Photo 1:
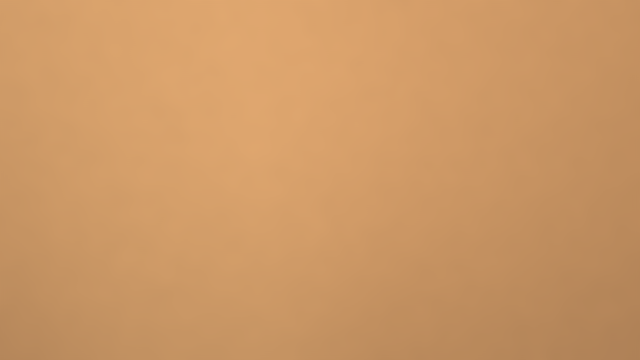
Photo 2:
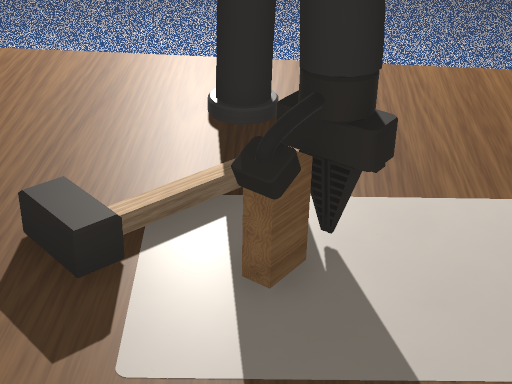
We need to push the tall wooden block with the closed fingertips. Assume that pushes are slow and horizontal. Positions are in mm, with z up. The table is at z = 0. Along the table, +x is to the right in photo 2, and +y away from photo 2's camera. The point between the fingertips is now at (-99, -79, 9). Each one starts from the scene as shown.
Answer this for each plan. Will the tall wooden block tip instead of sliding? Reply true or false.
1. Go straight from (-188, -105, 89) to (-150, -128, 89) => true
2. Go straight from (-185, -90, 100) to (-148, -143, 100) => true
